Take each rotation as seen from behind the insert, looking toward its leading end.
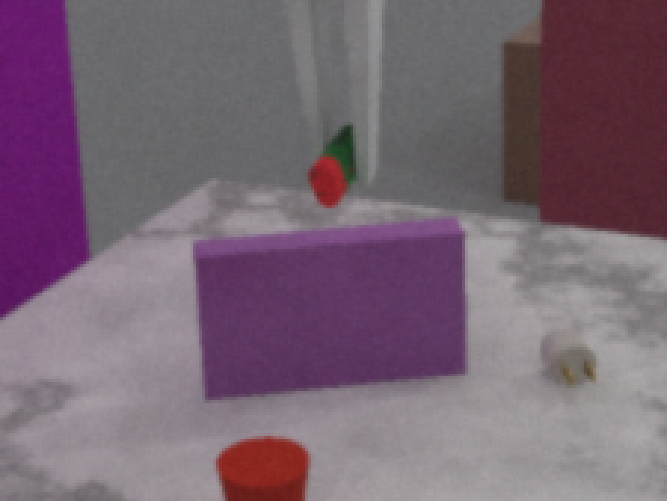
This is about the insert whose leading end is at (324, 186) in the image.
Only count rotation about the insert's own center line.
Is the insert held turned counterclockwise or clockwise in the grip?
clockwise
